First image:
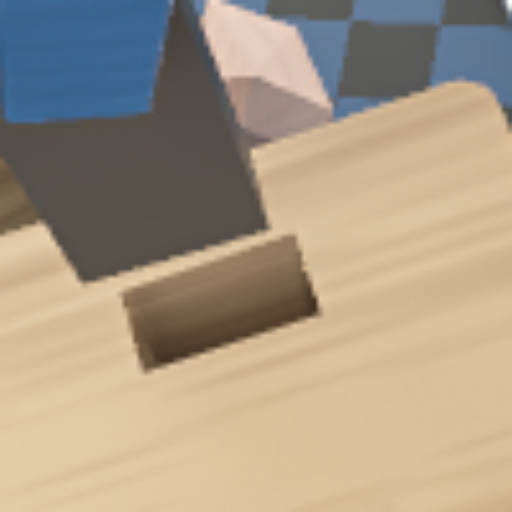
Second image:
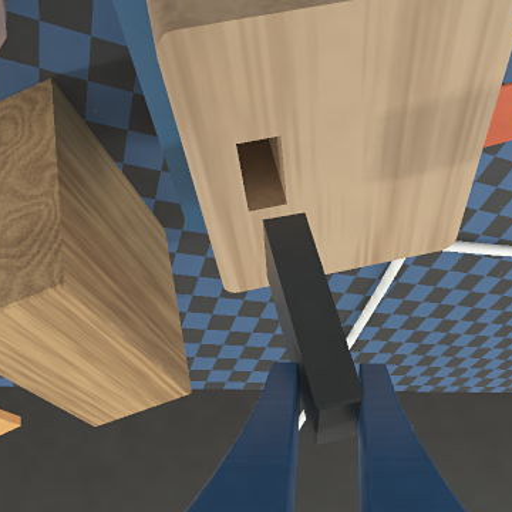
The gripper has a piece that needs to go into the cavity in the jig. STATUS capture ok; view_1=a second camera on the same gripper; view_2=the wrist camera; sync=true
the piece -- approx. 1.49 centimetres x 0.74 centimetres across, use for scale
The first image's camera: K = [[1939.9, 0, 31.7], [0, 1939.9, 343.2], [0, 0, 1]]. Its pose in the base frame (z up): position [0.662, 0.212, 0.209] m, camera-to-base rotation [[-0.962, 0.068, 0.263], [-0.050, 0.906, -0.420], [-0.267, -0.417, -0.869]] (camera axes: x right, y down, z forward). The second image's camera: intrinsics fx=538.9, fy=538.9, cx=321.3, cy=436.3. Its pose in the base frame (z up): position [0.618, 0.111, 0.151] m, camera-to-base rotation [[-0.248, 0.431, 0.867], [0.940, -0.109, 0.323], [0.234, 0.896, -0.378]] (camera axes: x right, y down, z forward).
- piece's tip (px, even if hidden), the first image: [167, 219]
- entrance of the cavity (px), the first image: [219, 302]
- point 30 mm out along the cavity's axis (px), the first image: [141, 118]
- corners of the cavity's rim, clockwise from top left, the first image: [119, 291], [294, 232], [321, 314], [142, 373]
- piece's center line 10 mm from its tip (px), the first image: [136, 157]
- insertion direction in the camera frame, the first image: [0.27, 0.42, 0.87]
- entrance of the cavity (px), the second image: [263, 176]
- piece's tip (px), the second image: [284, 244]
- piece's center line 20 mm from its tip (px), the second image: [311, 335]
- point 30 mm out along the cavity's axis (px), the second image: [297, 300]
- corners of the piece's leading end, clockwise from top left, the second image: [264, 219], [301, 213], [301, 267], [268, 273]
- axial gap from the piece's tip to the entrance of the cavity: 16 mm
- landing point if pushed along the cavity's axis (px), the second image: [266, 180]
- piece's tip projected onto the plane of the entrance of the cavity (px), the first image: [207, 311]
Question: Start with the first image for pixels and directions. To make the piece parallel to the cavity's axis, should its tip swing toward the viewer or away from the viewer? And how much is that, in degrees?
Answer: toward, 1.0°
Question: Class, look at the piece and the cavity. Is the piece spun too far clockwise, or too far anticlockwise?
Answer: clockwise
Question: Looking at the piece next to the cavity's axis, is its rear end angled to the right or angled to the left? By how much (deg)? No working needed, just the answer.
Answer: left, 1.4°
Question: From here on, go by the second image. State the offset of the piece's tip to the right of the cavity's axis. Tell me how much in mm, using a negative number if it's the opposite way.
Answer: 0
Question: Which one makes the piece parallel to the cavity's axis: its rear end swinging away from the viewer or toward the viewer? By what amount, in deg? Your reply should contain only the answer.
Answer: toward, 1.4°
